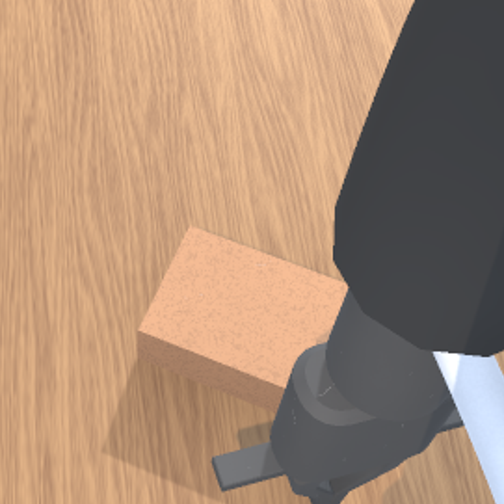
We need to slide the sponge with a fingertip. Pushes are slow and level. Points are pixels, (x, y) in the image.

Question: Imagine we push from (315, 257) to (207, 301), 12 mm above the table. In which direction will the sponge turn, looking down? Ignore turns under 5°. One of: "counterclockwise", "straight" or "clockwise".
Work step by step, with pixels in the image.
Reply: In the image, it goes mostly left.
The center of mass is at (258, 327).
The push's line passes above the center of mass.
Pushing left, above the center of mass, turns it counterclockwise.
Answer: counterclockwise
